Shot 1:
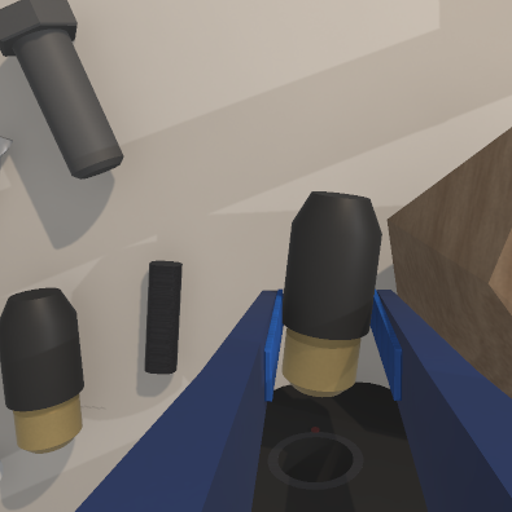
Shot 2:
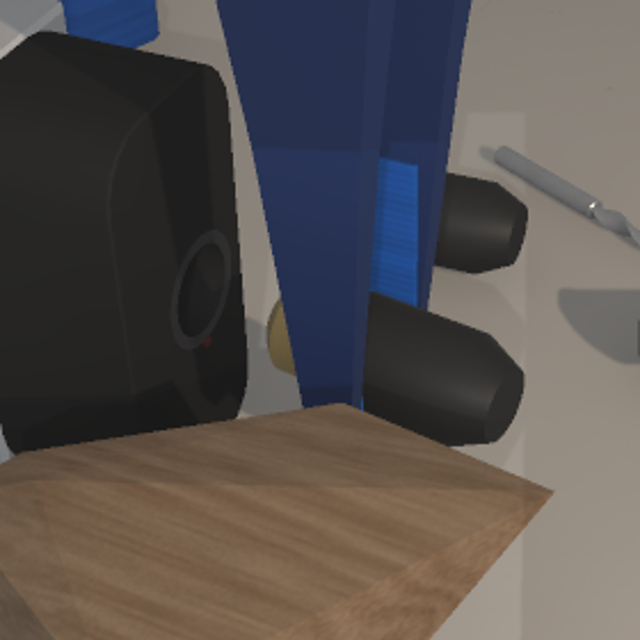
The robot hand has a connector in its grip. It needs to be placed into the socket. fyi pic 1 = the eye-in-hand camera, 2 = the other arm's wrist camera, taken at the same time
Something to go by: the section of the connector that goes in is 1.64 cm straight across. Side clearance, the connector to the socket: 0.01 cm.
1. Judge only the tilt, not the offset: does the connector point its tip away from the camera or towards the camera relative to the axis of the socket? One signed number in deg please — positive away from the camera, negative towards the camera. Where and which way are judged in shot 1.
0
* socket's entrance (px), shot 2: (201, 290)
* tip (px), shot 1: (317, 384)
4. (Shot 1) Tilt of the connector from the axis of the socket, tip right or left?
left
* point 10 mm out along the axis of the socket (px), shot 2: (252, 304)
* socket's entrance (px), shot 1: (315, 458)
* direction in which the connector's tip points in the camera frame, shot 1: [-0.12, 0.99, 0.09]
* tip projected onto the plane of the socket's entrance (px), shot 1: (318, 455)
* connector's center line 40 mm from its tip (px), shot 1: (339, 205)
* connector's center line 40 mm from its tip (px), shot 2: (492, 401)
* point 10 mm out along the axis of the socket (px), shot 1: (314, 415)
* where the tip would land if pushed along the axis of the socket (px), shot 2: (200, 296)
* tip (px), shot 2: (285, 320)
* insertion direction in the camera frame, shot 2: [-0.88, -0.30, 0.38]
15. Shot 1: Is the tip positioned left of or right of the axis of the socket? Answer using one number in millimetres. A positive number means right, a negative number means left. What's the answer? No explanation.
1
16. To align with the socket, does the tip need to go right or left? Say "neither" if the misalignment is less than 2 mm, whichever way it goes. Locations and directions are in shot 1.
neither
